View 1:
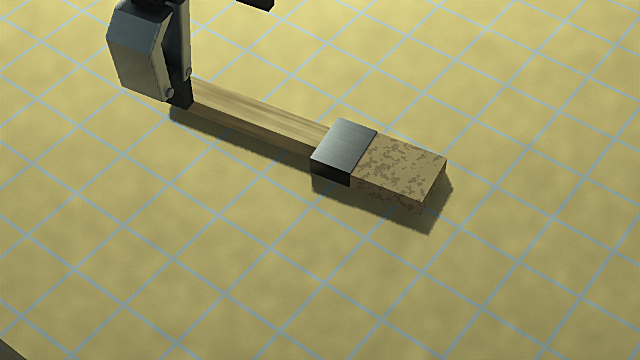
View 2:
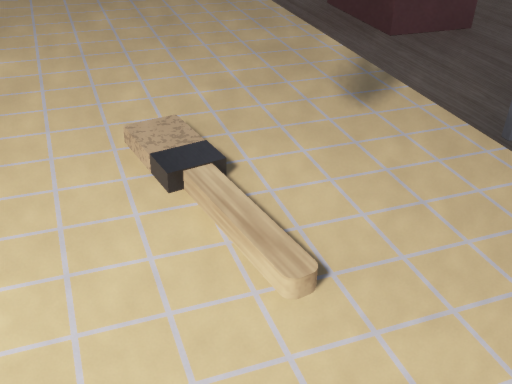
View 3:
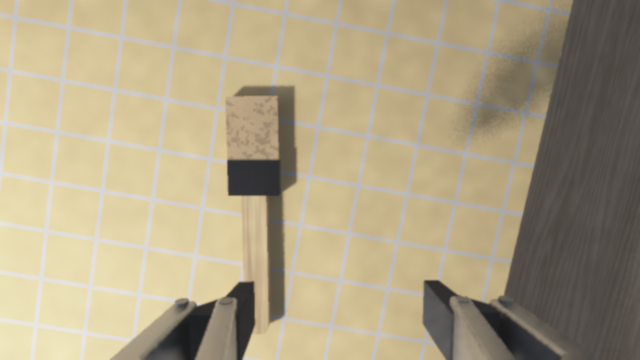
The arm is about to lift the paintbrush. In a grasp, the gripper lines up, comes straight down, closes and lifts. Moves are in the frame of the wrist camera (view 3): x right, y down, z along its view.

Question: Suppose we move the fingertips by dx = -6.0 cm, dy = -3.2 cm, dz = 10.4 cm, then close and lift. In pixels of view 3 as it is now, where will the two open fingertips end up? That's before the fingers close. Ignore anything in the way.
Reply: (201, 206) and (297, 206)

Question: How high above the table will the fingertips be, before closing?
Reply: 0.8 cm

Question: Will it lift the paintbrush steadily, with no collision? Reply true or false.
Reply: true
